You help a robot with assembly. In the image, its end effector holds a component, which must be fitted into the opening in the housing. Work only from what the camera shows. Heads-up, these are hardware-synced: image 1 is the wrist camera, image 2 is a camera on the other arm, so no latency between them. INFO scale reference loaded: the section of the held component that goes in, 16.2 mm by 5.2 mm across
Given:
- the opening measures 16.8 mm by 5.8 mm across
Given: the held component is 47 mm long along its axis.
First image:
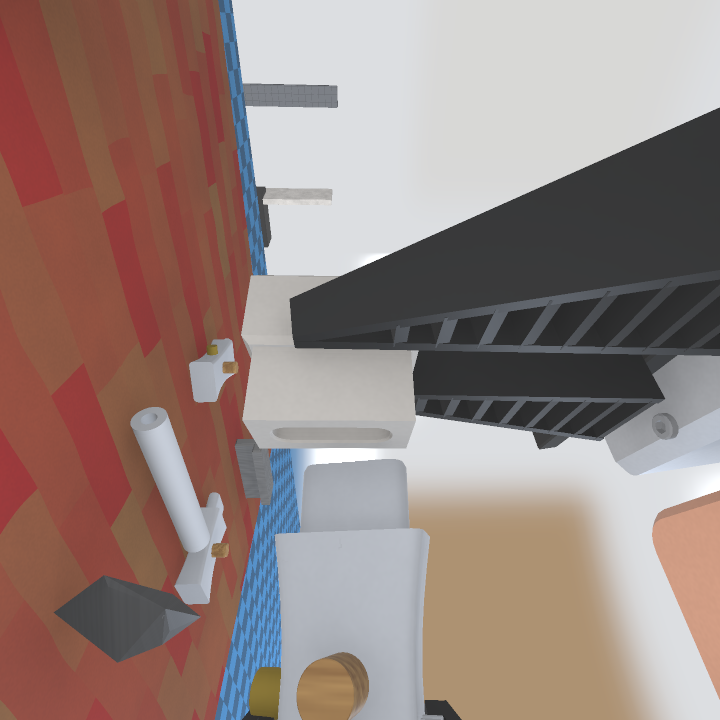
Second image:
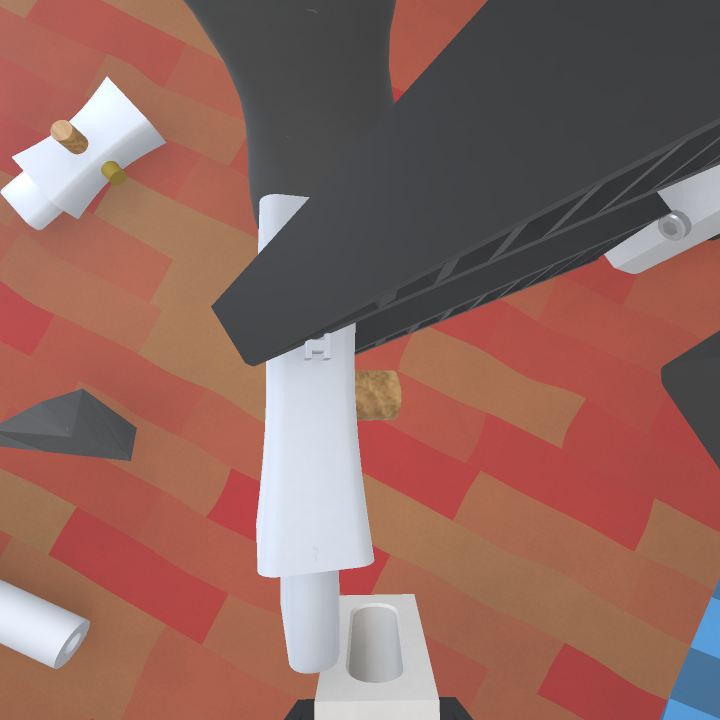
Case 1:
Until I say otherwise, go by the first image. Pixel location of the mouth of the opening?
[331, 435]
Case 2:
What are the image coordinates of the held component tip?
[354, 465]
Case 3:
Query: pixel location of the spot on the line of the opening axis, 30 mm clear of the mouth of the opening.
[322, 702]
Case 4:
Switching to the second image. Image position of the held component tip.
[307, 632]
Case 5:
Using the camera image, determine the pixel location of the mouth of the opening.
[375, 636]
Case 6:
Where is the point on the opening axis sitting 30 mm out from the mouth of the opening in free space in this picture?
[369, 387]
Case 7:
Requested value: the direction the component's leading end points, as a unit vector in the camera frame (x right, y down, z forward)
[0.02, 0.99, -0.11]
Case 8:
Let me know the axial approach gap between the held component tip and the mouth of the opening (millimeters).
2 mm
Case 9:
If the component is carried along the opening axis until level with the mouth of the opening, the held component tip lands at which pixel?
[307, 653]
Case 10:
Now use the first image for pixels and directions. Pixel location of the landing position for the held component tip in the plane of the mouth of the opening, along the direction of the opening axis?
[354, 452]
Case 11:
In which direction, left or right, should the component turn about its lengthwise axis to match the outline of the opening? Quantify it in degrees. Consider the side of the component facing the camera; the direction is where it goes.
right, 15°
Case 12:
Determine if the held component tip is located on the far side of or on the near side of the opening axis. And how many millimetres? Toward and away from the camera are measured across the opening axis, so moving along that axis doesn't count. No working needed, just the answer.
far side, 8 mm
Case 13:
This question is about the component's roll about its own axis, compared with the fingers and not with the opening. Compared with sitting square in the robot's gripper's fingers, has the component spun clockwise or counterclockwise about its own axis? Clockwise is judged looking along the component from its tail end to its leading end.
counterclockwise
